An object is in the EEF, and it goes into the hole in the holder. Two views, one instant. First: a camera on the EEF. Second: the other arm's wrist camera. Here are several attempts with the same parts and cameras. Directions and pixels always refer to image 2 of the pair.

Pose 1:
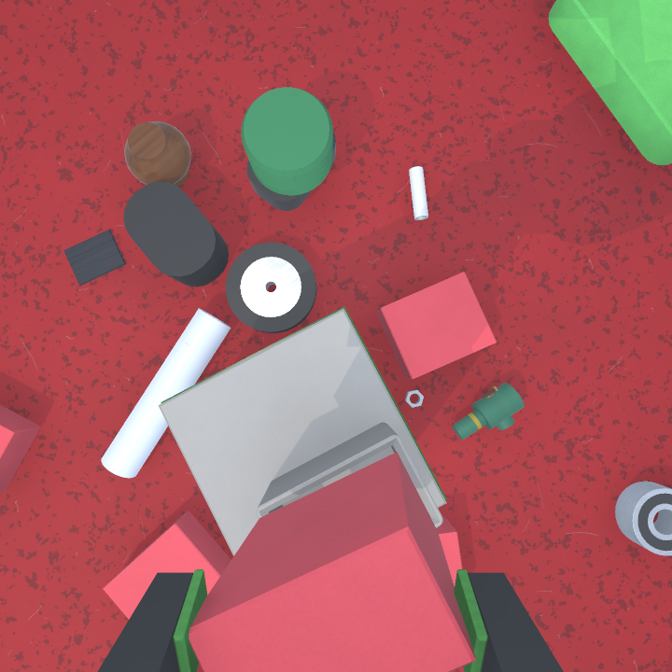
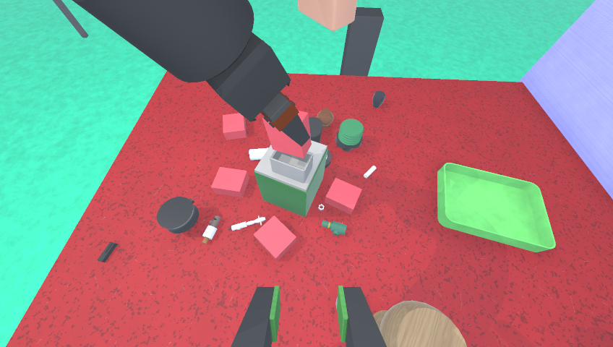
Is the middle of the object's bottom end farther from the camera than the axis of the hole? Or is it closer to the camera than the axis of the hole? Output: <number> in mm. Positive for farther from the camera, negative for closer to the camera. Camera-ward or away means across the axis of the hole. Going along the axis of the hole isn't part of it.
2.5
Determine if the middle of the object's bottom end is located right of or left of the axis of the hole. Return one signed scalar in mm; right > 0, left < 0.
1.3
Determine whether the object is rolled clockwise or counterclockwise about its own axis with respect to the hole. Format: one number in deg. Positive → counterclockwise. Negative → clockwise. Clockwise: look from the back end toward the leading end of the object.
-1
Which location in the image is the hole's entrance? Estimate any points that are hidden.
(291, 155)
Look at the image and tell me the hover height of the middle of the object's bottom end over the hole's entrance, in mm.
14.2

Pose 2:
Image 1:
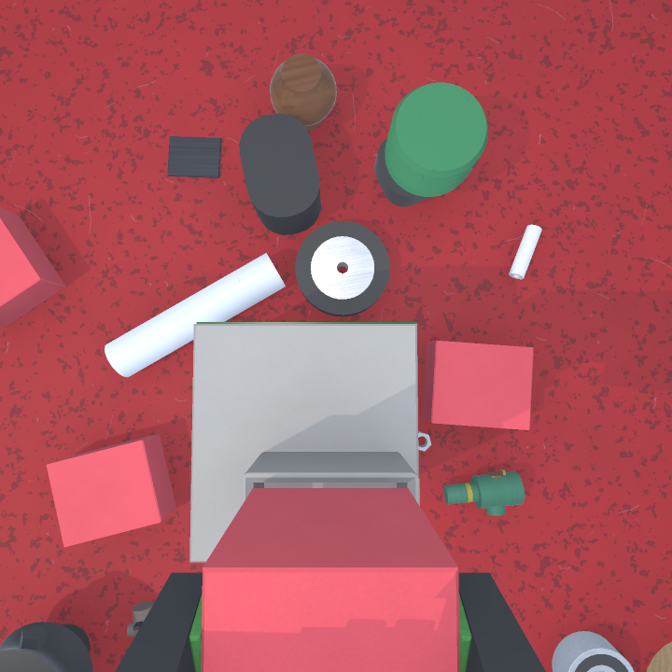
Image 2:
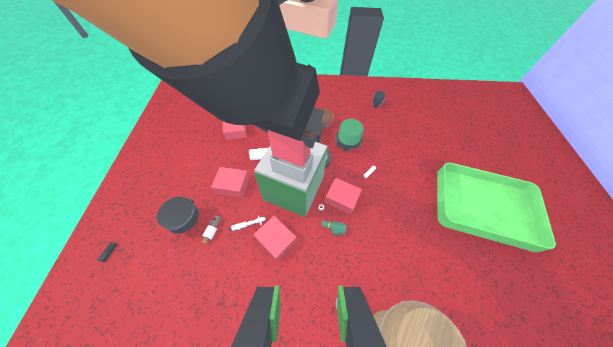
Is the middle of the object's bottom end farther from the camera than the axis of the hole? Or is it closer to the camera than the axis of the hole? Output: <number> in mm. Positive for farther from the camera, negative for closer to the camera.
0.0
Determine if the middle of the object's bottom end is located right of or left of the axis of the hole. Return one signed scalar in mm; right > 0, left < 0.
0.0
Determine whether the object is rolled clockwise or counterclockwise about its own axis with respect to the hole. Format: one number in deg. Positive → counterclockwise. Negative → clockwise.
0
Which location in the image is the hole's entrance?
(291, 155)
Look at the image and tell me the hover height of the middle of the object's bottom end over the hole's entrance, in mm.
1.5

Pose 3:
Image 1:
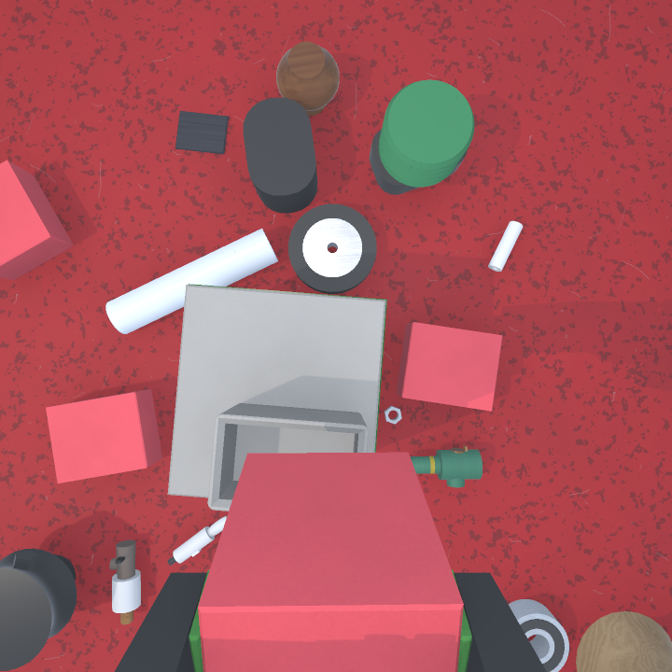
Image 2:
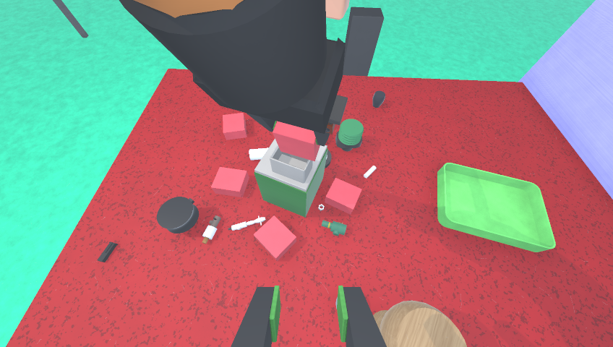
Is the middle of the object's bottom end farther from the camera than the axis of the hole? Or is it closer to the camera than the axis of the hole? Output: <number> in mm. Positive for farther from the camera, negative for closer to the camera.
-5.5
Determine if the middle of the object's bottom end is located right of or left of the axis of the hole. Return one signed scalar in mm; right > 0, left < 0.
12.2
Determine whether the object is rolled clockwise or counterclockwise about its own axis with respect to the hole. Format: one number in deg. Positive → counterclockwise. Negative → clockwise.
4
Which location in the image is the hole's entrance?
(291, 155)
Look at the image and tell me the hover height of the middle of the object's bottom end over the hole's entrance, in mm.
23.0

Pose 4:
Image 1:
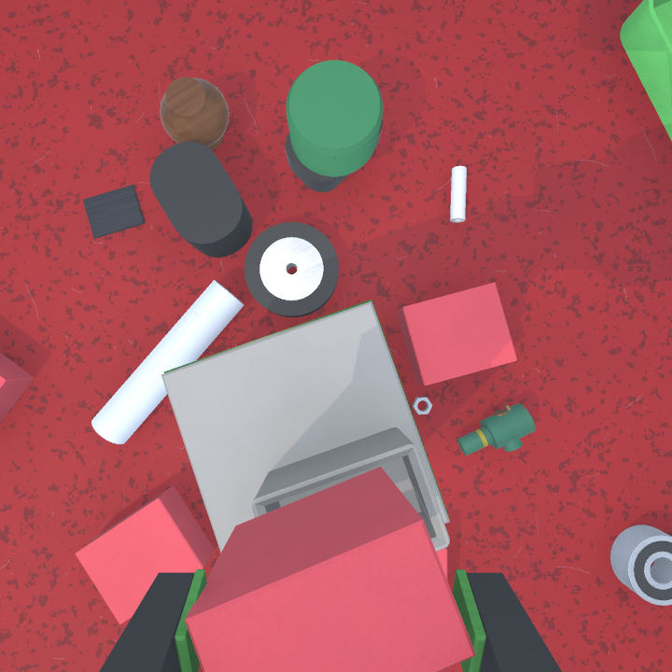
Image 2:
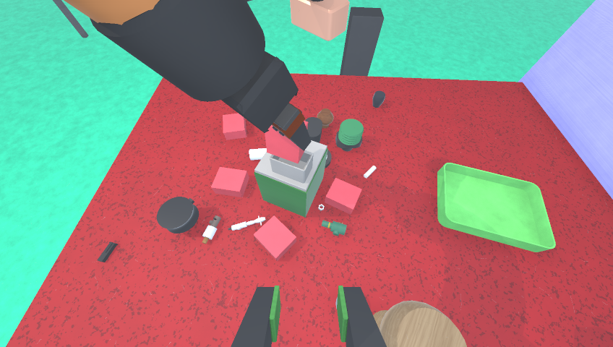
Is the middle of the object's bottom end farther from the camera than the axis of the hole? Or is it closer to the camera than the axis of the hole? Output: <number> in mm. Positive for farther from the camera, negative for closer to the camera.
4.2
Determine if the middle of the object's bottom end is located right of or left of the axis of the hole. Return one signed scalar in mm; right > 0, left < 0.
-6.8
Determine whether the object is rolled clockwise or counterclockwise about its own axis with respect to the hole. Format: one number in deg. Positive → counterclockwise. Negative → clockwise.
2
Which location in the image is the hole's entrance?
(291, 155)
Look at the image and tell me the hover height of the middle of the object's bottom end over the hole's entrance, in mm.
3.6

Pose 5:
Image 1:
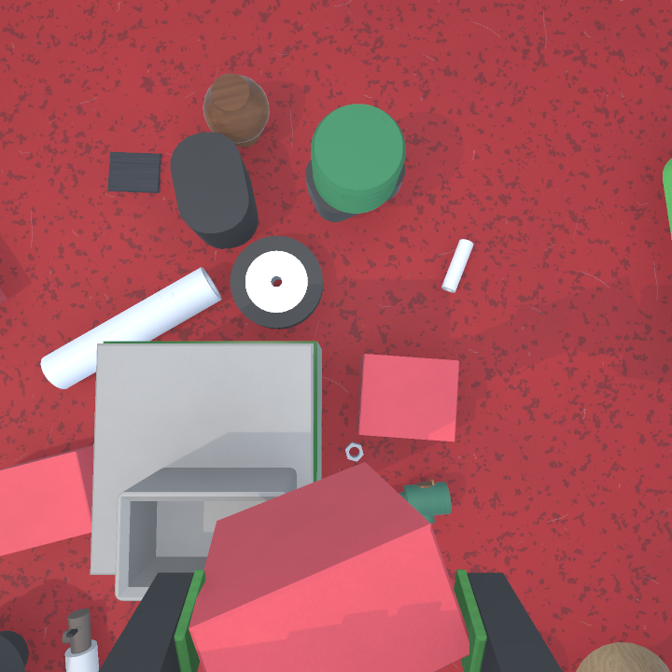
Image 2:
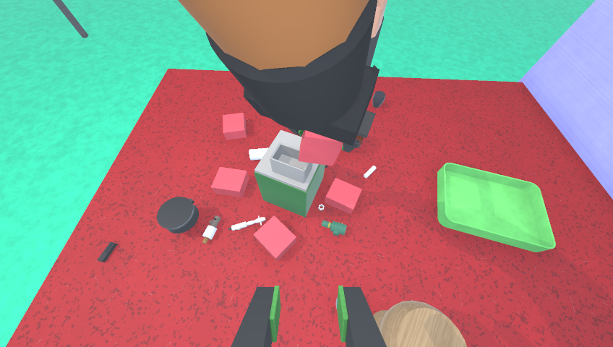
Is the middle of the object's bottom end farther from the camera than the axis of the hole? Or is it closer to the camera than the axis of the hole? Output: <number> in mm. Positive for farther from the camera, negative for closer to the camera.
-5.5
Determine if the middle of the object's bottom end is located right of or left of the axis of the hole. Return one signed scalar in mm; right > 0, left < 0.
32.1
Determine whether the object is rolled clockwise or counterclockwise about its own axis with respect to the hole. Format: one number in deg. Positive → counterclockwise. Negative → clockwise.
19
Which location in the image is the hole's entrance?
(291, 155)
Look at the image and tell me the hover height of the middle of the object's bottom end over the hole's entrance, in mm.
7.7

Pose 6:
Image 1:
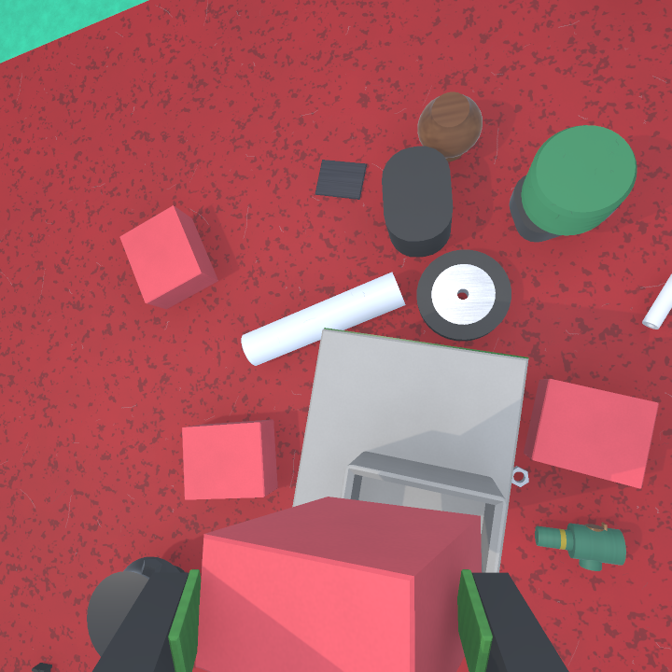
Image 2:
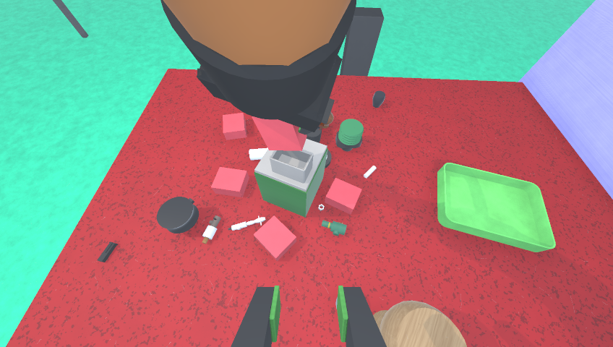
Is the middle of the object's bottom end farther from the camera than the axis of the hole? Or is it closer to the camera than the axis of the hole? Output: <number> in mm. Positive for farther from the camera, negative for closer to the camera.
1.9
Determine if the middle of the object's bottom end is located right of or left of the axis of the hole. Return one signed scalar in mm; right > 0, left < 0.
-3.4
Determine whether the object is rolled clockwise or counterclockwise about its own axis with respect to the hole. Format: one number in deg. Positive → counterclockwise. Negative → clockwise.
9
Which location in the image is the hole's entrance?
(291, 155)
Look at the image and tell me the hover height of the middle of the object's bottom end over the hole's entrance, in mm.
22.4
